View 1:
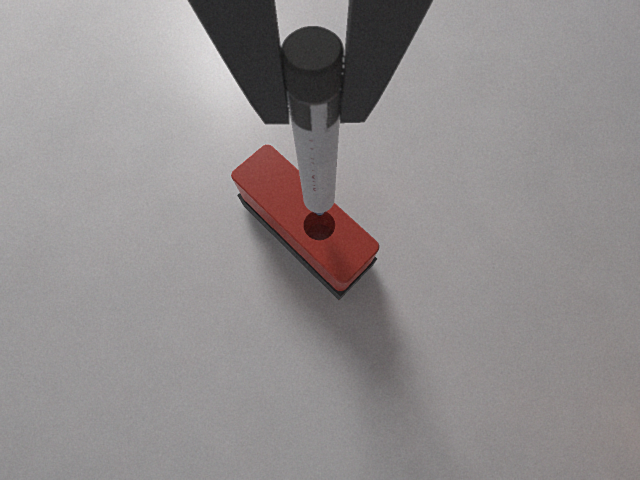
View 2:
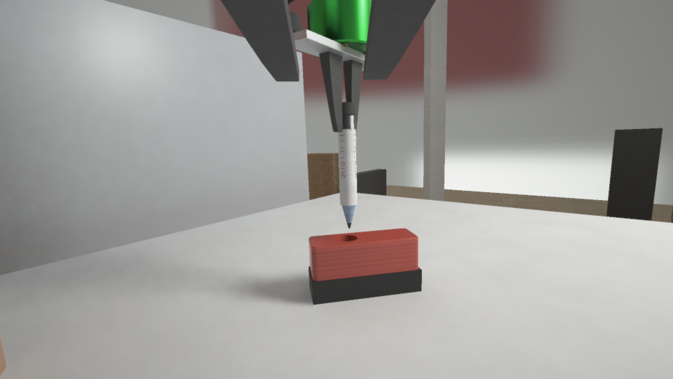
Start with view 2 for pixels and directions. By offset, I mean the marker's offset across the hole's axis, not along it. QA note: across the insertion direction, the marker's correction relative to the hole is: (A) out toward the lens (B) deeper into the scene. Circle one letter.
B

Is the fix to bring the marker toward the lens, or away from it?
Away from the lens, 2 mm.

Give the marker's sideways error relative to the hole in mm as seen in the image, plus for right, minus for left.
+2 mm

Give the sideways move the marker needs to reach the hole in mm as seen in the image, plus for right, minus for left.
-2 mm
